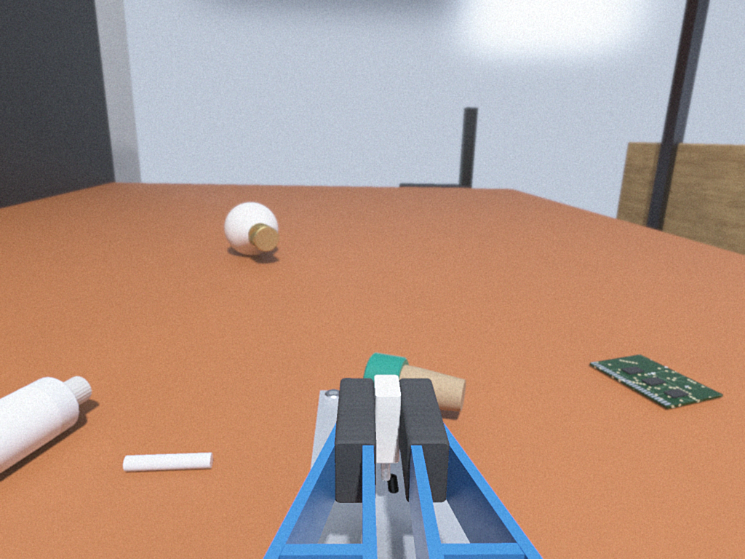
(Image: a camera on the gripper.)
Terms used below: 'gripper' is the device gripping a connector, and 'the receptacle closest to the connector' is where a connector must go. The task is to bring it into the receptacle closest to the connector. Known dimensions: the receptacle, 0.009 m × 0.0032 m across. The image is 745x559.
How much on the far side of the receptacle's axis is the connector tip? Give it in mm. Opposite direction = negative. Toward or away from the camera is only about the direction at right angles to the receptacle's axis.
-7.7

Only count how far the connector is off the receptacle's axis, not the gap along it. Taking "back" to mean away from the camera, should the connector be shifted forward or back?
back

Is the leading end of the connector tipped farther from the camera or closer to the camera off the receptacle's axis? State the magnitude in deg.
Closer, 1°

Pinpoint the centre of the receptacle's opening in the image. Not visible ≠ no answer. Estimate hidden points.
(392, 483)

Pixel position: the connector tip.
(385, 472)

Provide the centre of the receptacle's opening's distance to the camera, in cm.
16.2 cm

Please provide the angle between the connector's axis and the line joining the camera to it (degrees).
54°

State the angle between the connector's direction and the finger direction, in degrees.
90°

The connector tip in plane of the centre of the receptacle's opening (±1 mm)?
No

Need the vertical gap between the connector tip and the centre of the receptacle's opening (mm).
9.6 mm

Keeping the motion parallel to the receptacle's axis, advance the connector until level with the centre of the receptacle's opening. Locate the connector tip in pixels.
(383, 500)

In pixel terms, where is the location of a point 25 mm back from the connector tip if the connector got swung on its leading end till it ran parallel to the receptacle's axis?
(388, 391)
